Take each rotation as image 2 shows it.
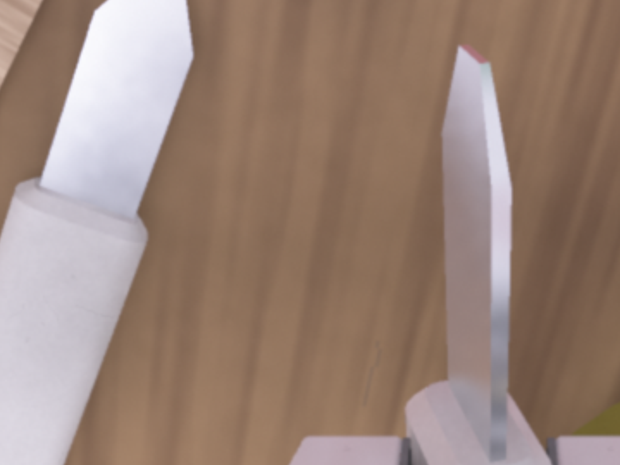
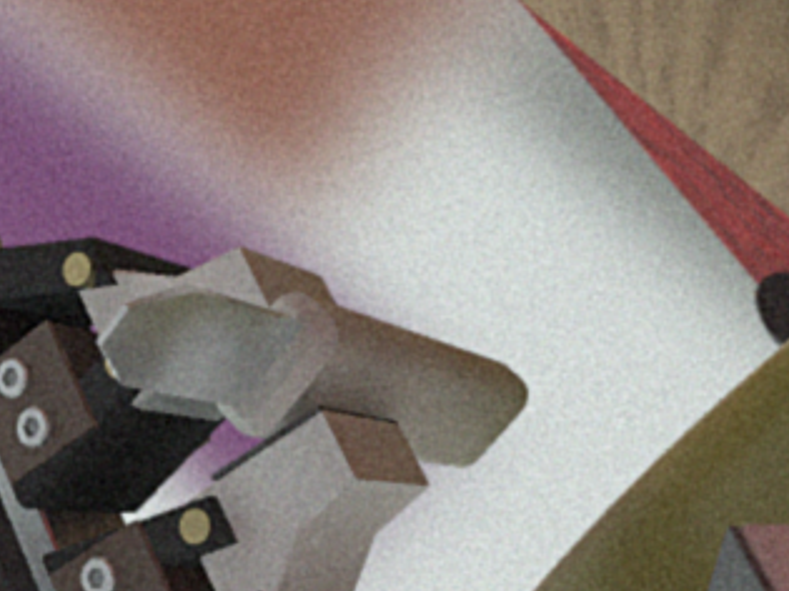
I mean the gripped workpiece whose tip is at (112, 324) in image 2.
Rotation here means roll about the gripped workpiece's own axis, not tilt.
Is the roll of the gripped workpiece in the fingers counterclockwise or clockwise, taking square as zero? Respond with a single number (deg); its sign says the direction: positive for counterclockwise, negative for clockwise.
17.8
